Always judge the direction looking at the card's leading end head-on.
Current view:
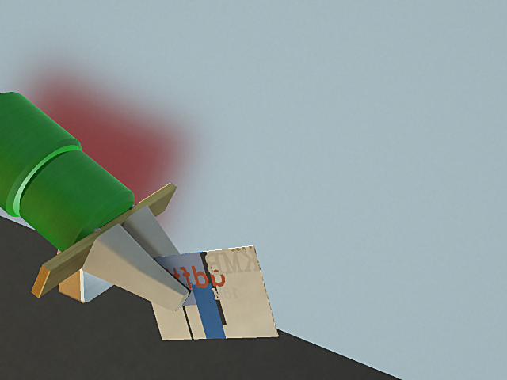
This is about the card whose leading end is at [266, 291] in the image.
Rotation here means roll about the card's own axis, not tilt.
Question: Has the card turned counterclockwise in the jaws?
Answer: No
